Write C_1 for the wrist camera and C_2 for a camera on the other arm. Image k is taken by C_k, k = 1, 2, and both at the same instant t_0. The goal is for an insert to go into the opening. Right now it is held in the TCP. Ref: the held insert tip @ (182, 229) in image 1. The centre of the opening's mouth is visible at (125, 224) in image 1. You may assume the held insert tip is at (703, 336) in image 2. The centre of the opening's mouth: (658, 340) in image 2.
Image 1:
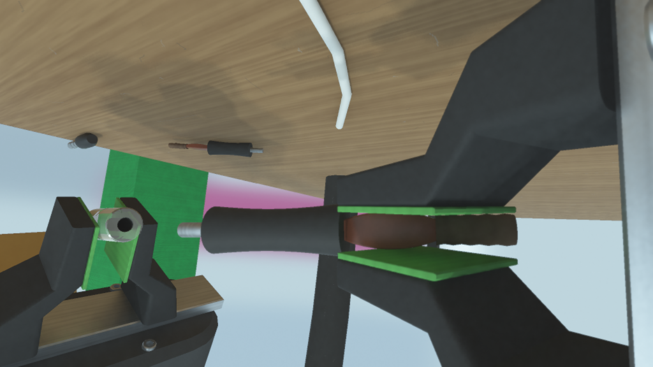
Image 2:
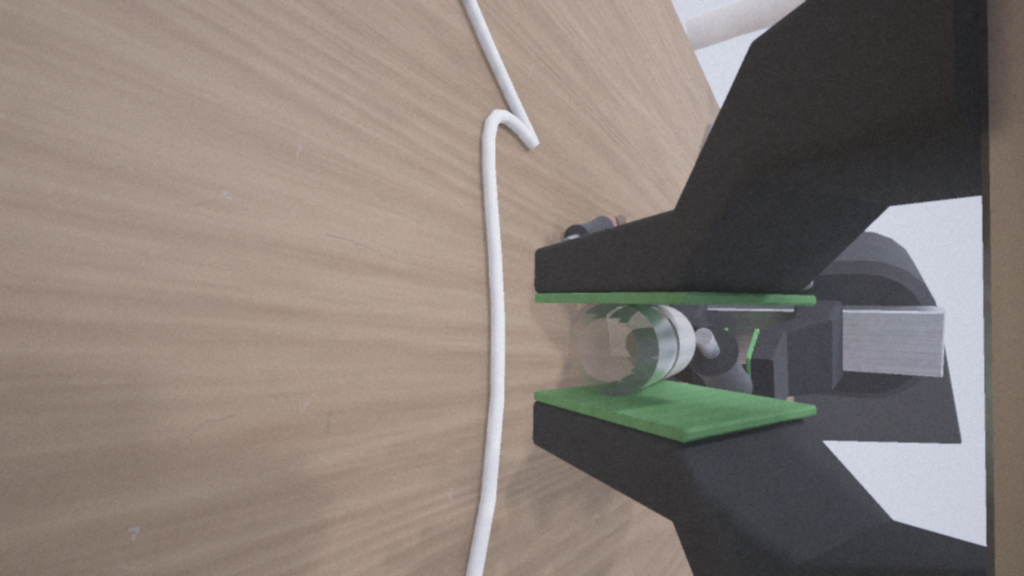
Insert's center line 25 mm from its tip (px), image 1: (269, 229)
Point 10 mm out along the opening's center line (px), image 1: (139, 225)
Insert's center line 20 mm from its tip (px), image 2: (716, 362)
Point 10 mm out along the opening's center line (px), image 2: (673, 338)
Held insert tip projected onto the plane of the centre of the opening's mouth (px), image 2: (664, 344)
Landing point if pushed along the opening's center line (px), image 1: (127, 227)
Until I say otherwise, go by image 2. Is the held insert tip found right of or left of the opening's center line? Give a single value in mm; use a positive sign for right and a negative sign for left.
0.9
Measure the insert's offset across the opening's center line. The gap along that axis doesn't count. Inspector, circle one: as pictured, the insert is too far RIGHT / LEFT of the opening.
Right
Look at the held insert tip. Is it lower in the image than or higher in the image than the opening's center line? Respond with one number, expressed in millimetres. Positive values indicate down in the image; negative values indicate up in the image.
0.5
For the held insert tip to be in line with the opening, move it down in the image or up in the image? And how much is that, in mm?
0.5 mm up
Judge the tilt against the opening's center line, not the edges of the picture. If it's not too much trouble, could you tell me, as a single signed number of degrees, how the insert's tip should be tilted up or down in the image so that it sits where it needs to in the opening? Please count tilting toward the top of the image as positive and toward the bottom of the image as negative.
-21°
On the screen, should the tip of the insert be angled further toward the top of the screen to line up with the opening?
No
